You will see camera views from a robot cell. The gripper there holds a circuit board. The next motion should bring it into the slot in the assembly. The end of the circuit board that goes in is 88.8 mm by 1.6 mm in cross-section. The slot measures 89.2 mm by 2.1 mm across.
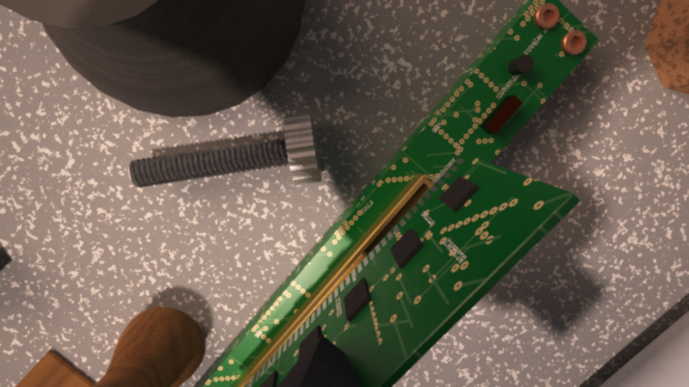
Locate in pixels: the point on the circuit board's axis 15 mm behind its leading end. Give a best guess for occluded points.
[333, 334]
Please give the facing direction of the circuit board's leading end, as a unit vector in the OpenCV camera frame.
[-0.06, -0.23, 0.97]
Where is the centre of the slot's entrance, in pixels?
[315, 312]
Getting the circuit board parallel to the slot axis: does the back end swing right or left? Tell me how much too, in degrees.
Left, 2°
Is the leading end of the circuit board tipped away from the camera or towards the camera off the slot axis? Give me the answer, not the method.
Towards
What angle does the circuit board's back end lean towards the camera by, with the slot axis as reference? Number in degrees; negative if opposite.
-5
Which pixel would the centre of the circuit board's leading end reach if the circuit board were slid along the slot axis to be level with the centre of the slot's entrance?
[331, 279]
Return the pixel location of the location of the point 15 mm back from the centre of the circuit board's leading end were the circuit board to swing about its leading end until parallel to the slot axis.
[330, 328]
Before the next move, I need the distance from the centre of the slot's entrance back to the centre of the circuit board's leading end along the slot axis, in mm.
11.8 mm
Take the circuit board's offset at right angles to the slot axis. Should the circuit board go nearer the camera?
No
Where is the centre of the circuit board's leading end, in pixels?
[331, 297]
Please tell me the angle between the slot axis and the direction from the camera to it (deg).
25°
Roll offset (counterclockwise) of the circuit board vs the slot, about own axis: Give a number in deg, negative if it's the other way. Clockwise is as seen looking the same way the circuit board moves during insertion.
-1
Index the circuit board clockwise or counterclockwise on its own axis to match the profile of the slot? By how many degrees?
Counterclockwise, 1°
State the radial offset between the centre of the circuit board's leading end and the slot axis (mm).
10.1 mm
